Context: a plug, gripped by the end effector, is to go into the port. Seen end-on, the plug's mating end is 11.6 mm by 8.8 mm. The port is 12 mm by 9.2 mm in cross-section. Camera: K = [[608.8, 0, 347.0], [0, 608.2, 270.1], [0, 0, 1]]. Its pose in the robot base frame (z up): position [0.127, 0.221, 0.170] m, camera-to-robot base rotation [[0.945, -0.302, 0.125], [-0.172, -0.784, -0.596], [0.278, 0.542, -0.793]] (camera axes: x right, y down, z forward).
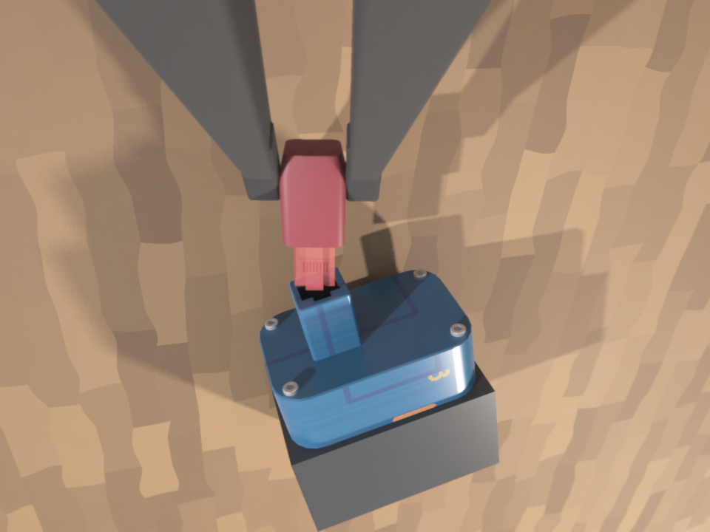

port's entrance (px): [318, 287]
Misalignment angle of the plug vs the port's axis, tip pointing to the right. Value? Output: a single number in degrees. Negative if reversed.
-12
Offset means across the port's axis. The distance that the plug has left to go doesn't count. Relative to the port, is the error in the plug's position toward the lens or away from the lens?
Away from the lens
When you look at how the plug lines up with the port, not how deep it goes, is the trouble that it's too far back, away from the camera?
Yes
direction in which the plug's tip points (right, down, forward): [-0.01, 0.83, 0.56]
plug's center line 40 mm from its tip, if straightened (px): [281, 159]
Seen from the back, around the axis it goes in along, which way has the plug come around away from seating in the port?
Clockwise
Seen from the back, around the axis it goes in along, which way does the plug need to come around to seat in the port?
Counterclockwise
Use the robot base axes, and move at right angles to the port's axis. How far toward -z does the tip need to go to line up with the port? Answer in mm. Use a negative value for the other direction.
-0.9
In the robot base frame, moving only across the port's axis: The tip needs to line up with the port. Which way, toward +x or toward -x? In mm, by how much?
+x, 0.2 mm
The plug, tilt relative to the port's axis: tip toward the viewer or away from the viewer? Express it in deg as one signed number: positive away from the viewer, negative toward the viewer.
-1
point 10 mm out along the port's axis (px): [311, 261]
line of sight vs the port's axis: 52°
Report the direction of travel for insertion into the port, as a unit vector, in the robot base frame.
[0.01, -1.00, 0.00]
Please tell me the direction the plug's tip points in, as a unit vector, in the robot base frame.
[-0.19, -0.98, 0.00]
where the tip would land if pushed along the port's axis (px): [316, 286]
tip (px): [315, 279]
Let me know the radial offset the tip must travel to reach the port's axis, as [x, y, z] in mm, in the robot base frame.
[0.2, 0.0, 0.9]
